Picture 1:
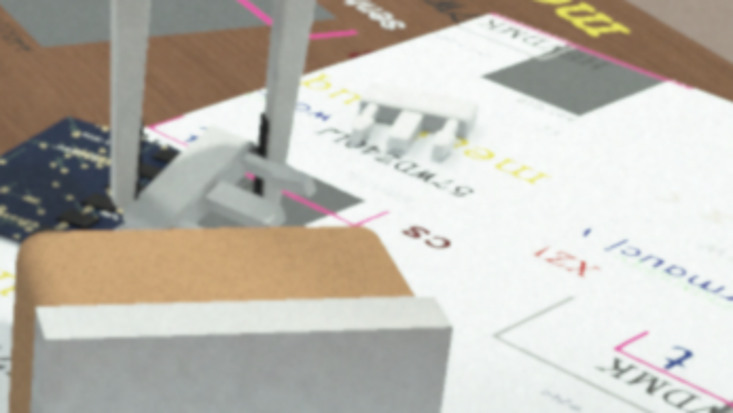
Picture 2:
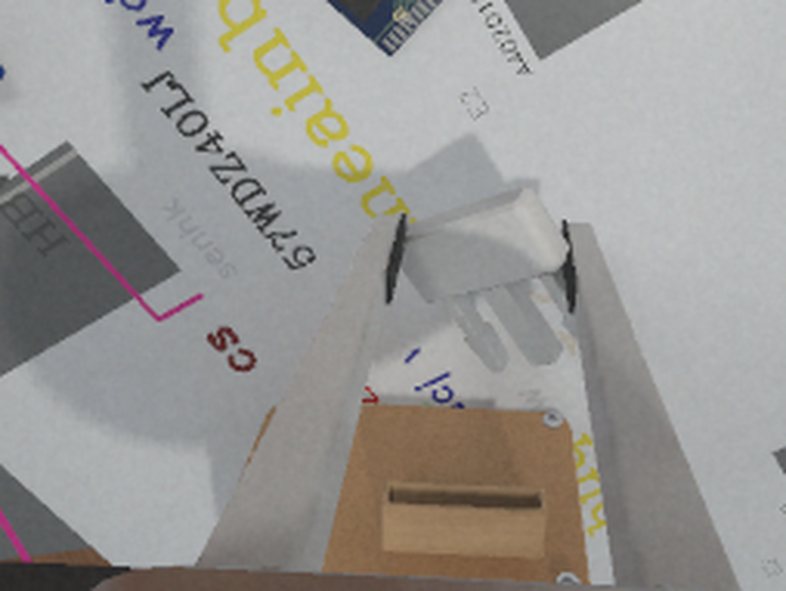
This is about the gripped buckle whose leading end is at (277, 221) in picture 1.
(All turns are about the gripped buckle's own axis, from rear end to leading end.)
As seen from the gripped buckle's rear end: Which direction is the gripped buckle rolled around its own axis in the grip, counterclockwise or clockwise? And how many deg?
Clockwise, 29°
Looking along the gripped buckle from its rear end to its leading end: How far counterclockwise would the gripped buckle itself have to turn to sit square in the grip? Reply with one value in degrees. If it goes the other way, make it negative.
+29
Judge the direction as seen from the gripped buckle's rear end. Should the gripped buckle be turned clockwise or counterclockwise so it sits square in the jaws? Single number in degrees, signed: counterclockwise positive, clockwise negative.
+29
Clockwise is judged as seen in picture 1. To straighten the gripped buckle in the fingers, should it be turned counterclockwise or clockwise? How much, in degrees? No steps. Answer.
Clockwise, 29°
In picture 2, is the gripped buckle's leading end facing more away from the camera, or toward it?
Away
